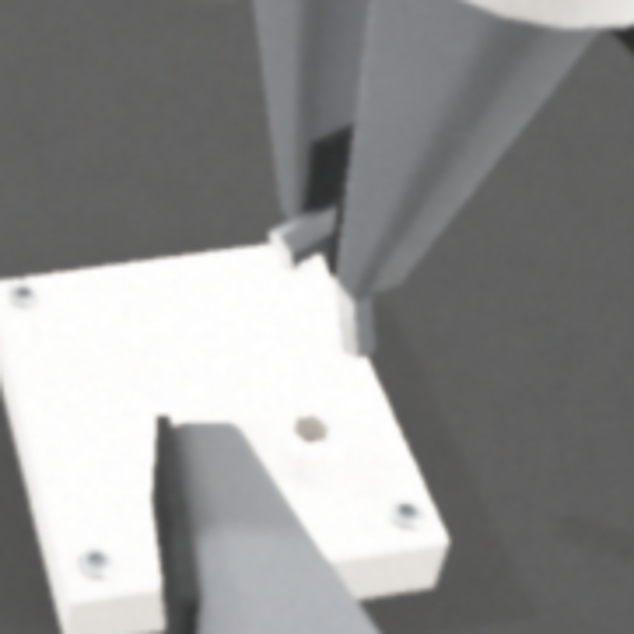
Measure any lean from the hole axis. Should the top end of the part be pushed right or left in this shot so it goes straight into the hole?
Right.
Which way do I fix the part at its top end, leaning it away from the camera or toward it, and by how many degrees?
Away from the camera, 6.4°
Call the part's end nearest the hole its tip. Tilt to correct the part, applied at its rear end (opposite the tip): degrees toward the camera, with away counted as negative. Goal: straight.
-6.4°
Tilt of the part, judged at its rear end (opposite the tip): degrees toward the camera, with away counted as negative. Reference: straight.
6.4°
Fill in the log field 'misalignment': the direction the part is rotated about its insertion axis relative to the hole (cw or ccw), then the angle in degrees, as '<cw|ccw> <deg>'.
ccw 15.2
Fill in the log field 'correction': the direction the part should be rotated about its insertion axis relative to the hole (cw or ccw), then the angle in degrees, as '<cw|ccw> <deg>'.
cw 15.2
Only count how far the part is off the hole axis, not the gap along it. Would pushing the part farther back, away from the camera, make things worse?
Yes
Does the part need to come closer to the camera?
Yes.
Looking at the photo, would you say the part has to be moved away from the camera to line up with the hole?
No
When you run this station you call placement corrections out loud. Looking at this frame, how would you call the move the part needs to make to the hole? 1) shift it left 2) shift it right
1
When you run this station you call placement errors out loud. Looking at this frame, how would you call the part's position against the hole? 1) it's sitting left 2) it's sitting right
2
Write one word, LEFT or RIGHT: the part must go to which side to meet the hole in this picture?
LEFT
